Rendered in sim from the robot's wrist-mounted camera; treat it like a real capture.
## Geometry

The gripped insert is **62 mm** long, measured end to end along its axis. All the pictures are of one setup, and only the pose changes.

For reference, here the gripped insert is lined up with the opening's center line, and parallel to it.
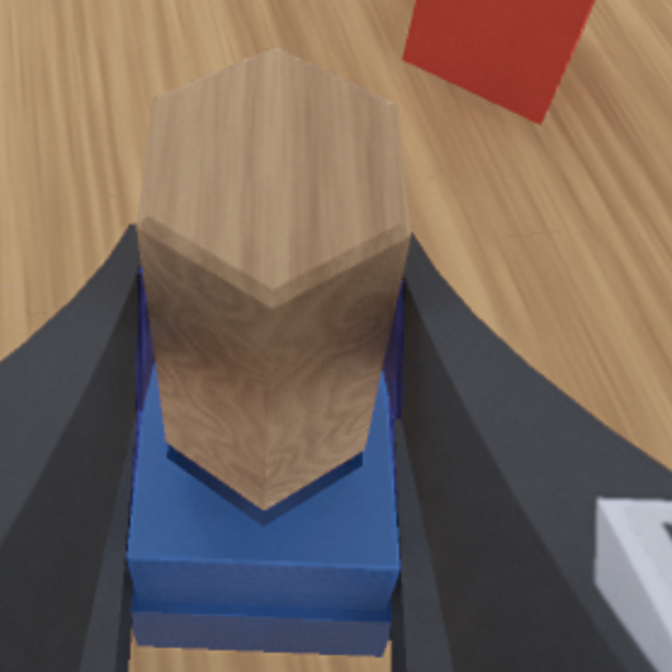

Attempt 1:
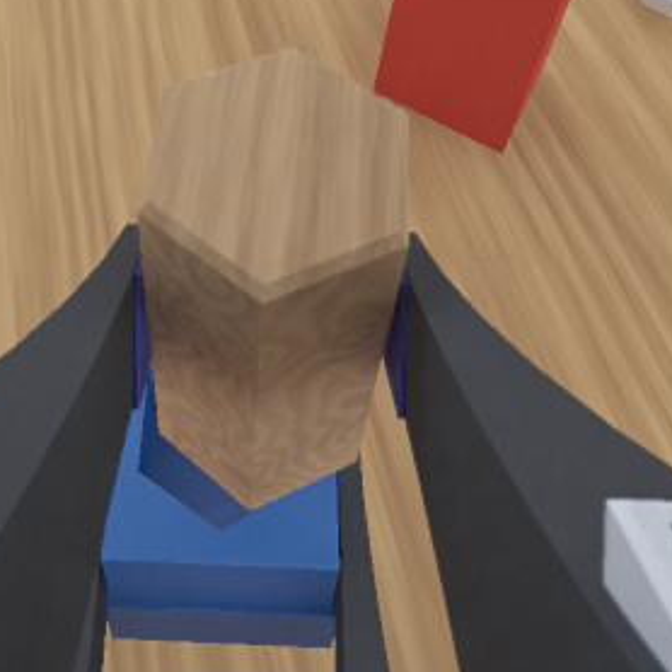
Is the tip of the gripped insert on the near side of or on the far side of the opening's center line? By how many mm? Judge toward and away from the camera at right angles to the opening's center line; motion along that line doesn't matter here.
6 mm to the near side
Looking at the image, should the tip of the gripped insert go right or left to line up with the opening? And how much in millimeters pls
6 mm left
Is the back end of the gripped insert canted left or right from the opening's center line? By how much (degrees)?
1° right
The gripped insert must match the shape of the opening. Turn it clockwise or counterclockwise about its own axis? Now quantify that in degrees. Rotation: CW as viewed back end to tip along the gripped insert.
5° counterclockwise

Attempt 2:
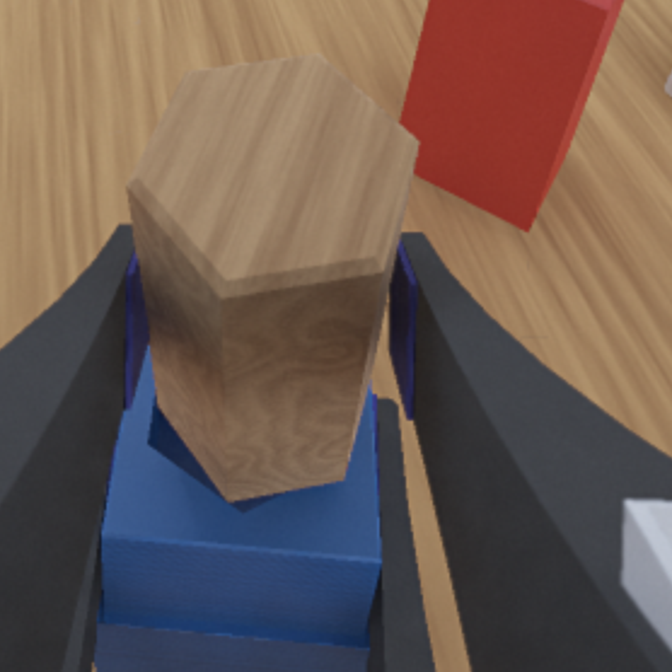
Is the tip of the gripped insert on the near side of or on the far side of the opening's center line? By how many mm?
0 mm
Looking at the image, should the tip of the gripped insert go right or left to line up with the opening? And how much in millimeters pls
3 mm left
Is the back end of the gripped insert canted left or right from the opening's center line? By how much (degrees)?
2° left
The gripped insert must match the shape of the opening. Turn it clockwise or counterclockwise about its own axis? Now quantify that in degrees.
17° counterclockwise

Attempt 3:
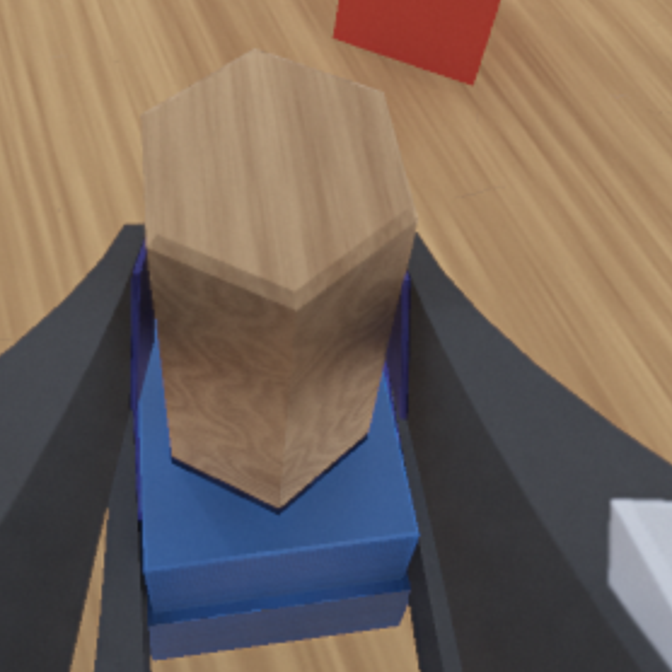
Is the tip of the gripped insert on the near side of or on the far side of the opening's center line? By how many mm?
0 mm
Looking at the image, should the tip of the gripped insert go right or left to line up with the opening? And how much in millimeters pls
0 mm
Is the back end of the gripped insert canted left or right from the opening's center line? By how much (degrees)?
0°
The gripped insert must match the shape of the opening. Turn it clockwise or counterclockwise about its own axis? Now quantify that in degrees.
0°
